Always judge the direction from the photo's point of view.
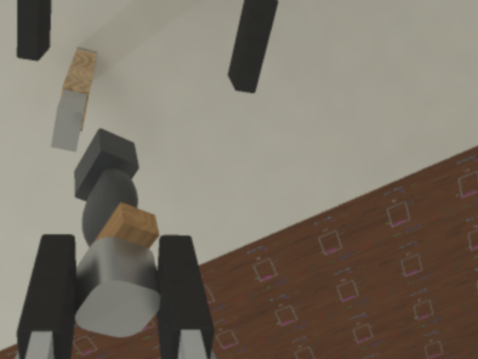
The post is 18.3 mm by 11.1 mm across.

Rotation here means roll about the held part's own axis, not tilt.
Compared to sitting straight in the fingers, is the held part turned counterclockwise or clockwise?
clockwise
